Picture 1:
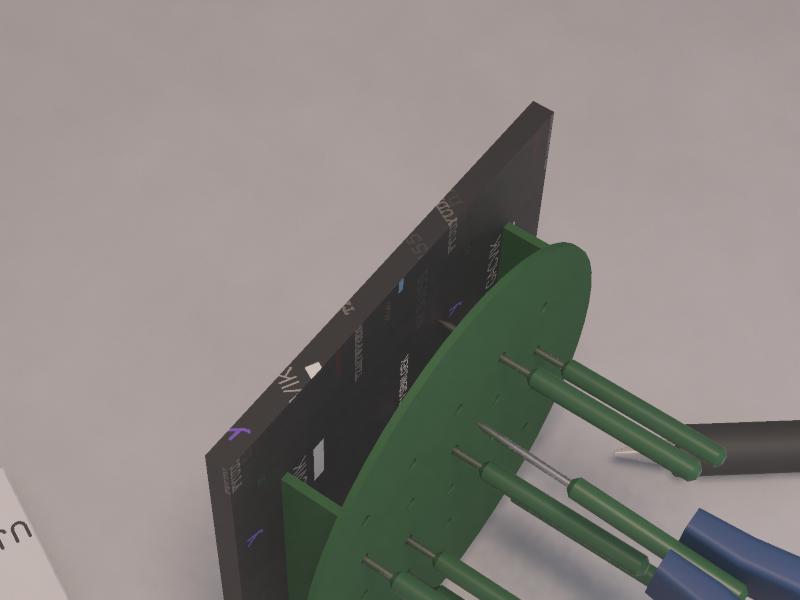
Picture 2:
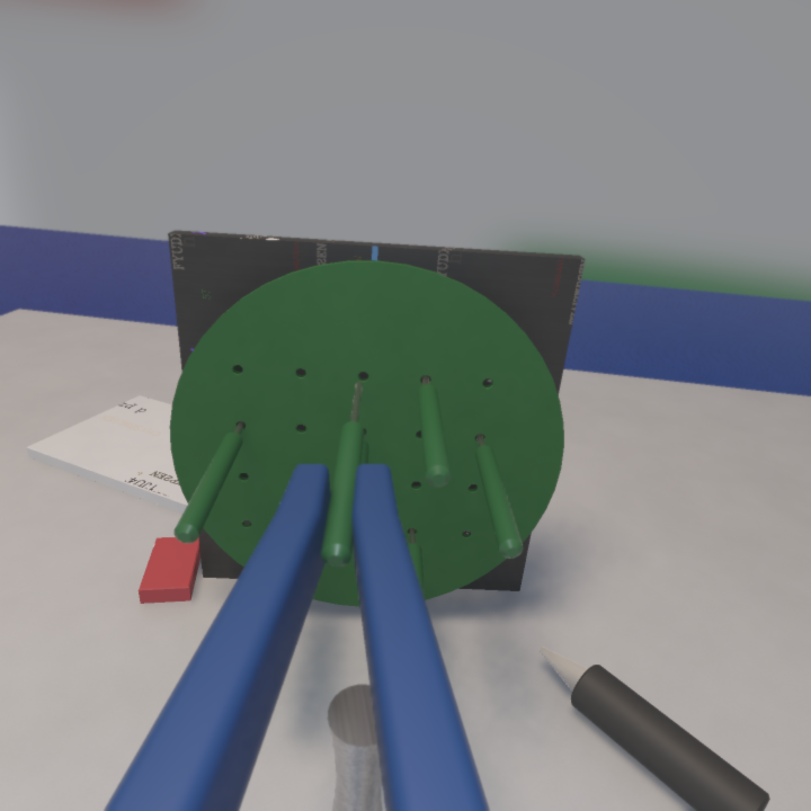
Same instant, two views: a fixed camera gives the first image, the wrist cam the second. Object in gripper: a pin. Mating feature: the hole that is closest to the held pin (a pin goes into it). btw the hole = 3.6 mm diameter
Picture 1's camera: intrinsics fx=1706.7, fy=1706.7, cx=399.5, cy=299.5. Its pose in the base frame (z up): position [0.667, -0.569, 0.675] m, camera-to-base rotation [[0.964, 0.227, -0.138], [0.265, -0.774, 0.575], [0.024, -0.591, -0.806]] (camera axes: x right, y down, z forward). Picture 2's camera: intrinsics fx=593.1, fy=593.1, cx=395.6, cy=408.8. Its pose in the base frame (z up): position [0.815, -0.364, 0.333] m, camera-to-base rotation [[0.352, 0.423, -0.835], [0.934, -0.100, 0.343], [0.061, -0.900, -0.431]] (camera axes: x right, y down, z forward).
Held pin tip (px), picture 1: (474, 421)
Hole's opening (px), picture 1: (458, 409)
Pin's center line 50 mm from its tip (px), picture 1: (617, 515)
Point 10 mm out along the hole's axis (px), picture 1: (486, 426)
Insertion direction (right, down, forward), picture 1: [-0.81, -0.48, 0.33]
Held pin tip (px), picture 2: (359, 380)
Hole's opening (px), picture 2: (363, 376)
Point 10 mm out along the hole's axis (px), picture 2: (362, 387)
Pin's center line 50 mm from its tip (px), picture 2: (349, 457)
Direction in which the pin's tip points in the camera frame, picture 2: [0.01, -0.48, 0.88]
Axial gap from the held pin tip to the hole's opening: 6.5 mm
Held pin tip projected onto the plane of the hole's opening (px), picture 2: (360, 374)
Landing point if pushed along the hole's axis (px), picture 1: (456, 410)

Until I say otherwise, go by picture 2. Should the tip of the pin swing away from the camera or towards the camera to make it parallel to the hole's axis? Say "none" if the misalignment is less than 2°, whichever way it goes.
Away

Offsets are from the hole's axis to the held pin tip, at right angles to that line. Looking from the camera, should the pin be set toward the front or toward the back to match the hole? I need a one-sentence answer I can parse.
It should be set toward the back.

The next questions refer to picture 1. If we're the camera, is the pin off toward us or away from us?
toward us
